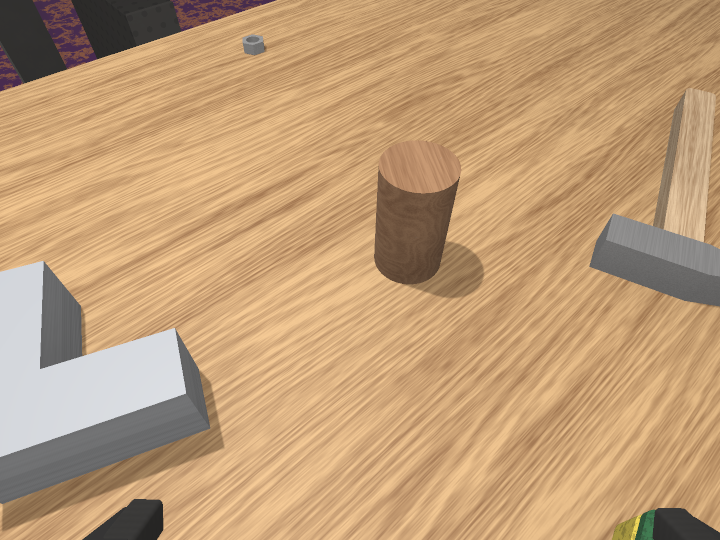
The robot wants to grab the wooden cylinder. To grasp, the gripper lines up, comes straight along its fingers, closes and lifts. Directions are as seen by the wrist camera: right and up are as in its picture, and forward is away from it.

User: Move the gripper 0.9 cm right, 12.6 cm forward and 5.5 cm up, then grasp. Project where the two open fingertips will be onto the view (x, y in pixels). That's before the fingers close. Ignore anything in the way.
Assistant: (297, 257) and (503, 260)

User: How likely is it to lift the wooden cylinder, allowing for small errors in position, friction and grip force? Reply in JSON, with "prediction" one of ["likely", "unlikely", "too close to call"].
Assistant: {"prediction": "unlikely"}
